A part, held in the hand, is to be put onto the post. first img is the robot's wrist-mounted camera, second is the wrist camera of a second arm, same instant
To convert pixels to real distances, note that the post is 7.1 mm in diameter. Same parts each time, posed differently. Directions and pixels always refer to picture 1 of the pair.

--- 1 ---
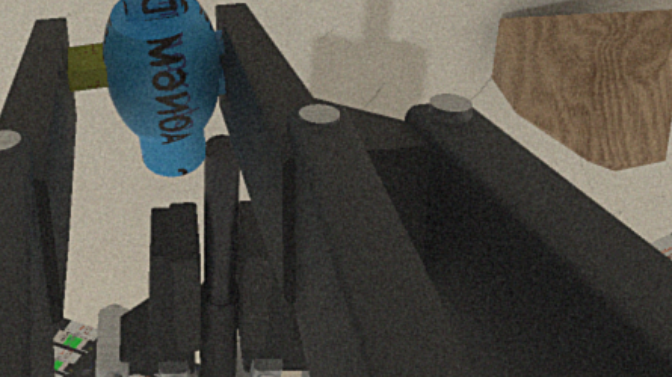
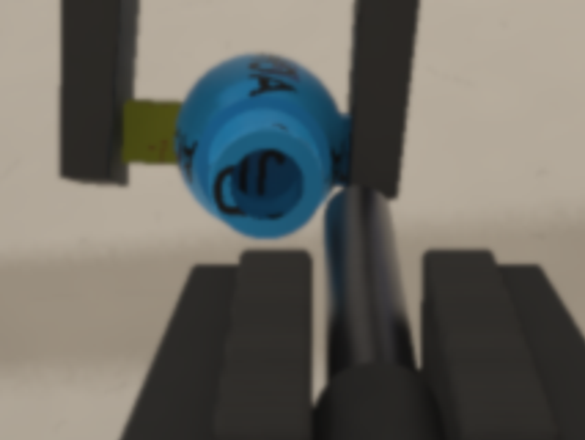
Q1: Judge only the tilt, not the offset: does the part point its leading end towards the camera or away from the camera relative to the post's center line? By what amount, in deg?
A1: Towards, 2 deg
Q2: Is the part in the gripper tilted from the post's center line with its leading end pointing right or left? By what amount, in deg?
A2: Right, 4 deg
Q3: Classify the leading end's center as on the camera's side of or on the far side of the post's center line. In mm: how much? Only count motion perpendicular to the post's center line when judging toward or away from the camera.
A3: Camera's side, 3.5 mm
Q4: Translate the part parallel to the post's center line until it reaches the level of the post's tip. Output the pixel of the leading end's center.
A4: (174, 161)

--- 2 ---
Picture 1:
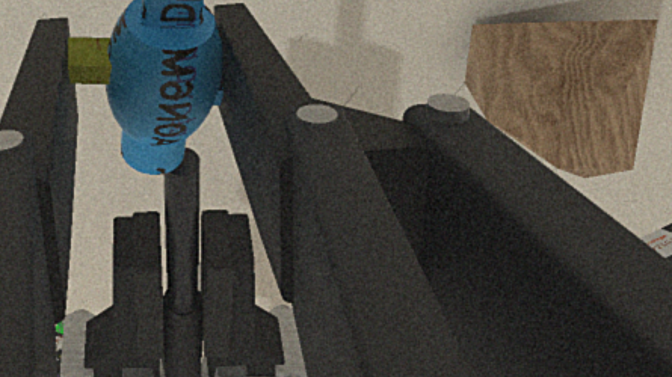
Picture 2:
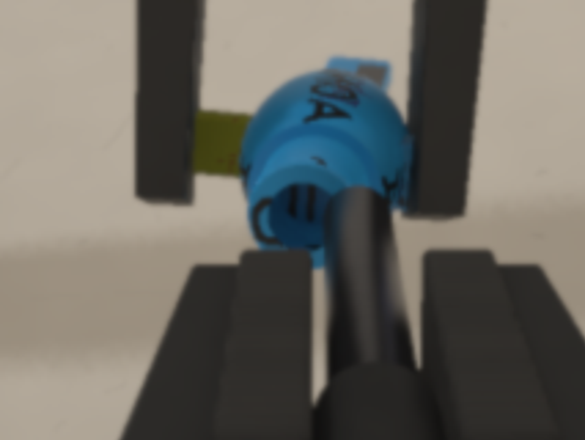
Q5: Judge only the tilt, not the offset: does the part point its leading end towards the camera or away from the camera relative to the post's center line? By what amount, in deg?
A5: Away, 2 deg
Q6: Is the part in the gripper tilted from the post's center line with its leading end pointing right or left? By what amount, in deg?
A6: Left, 7 deg
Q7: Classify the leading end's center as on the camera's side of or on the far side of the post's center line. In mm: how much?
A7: Far side, 0.6 mm
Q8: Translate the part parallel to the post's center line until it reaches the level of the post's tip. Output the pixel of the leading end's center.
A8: (152, 159)

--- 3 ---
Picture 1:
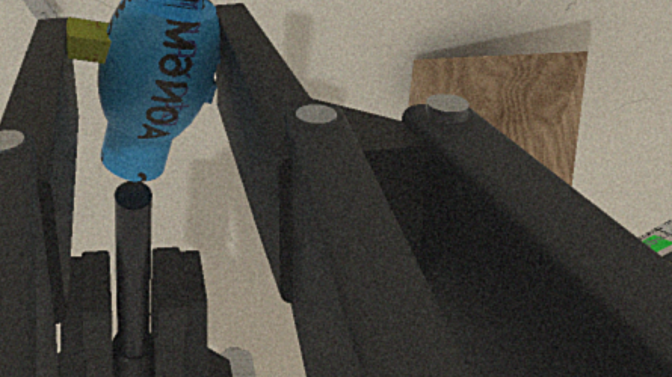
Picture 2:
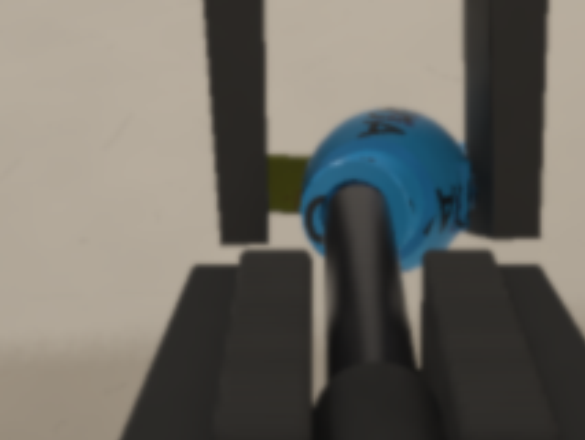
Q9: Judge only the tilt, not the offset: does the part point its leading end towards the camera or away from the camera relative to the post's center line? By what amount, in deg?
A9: Towards, 10 deg
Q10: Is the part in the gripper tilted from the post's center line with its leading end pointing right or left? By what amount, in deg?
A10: Left, 12 deg
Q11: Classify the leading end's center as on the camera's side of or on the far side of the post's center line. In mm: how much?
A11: Far side, 1.7 mm
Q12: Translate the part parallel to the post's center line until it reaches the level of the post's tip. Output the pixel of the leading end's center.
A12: (132, 187)

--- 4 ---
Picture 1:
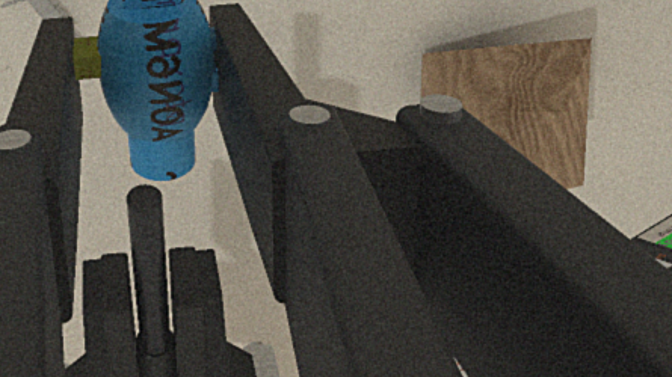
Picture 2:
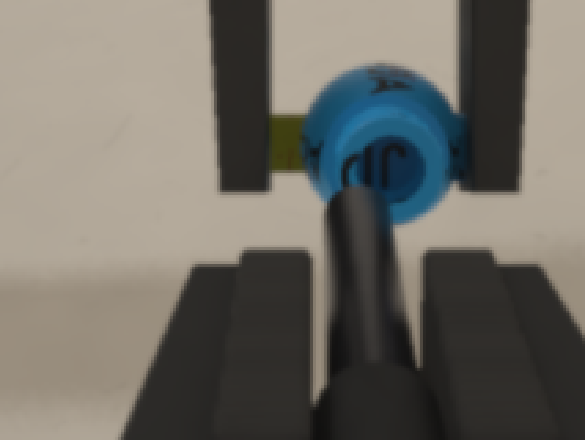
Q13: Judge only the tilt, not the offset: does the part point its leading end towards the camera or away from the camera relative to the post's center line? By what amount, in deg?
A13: Towards, 7 deg
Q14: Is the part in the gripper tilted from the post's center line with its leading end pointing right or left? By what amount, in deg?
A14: Right, 1 deg
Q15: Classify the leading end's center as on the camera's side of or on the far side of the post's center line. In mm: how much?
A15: Camera's side, 1.8 mm
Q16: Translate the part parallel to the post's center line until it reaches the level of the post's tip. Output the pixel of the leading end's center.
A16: (165, 204)
